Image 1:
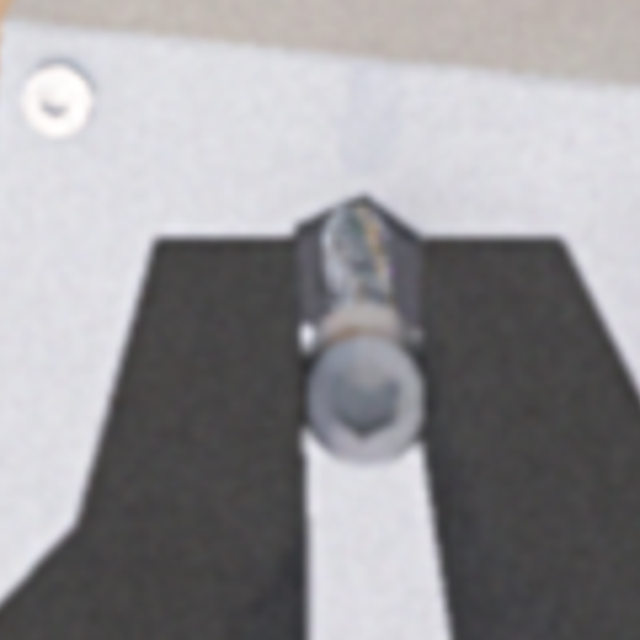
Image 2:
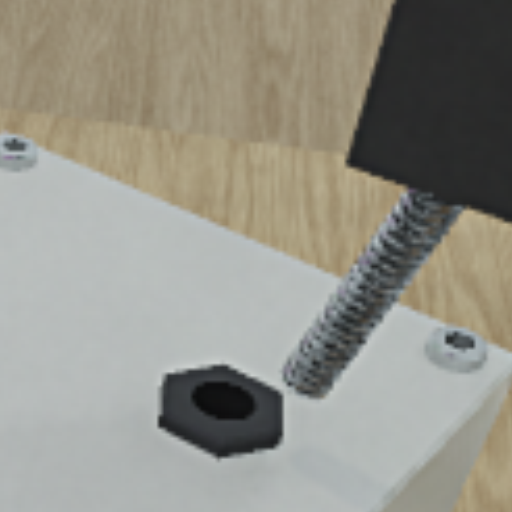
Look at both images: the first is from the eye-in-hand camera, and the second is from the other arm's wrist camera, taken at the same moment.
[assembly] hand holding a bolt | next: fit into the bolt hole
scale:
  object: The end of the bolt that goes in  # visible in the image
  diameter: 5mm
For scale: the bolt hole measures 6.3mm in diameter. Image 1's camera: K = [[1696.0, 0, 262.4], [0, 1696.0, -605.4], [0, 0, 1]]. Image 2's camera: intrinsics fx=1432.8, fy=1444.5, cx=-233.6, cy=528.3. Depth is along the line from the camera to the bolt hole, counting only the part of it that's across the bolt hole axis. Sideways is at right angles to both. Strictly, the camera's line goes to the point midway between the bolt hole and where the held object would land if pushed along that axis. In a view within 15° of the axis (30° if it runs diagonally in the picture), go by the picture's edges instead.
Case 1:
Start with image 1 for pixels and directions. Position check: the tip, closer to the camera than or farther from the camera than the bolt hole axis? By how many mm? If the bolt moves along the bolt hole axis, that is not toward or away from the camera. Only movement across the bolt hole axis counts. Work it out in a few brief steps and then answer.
Image 1: tip at (355, 235), bolt hole at (357, 283)
Image 2: tip at (303, 383), bolt hole at (223, 400)
Let g be the gap along the axis, d the offset away from image 1's camera, and s the offset to the right in image 1
s ≈ -0.1 mm
In image 1 it looks -3.4 mm out along the axis: 0.47 g + 0.88 d = -3.4
In image 2 it looks 3.4 mm out along the axis: 0.81 g + 0.14 d - 0.57 s = 3.4
Solving: g = 5.3 mm, d = -6.7 mm
Answer: Closer, 6.7 mm

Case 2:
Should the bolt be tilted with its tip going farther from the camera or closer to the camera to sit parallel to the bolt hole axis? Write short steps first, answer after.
Tip at (355, 235)
30 mm back along its center line: (362, 352)
If it were straight, that would be at (361, 470)
The difference has a component of 110.2 px closer to the camera
At about 15.64 px/mm, that's 110.2 / 15.64 = 7.0 mm
Its back end leans asin(7.0 / 30) = 13° that way, so its tip points farther from the camera
Answer: Closer

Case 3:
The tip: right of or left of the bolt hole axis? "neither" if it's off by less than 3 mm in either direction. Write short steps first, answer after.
Tip at (355, 235), bolt hole at (357, 283)
Gap along the axis ≈ 5.3 mm
Pushed straight in, it lands at (355, 204)
Its miss has a component of 0.7 px left
Scale that way ≈ 11.86 px/mm
Offset = 0.7 / 11.86 = 0.1 mm
Answer: neither
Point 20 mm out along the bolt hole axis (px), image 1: (361, 427)
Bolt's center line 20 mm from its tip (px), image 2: (419, 220)
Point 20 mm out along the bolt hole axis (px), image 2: (276, 224)
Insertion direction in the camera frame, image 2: [-0.02, 0.73, 0.69]
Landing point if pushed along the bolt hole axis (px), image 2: (287, 427)
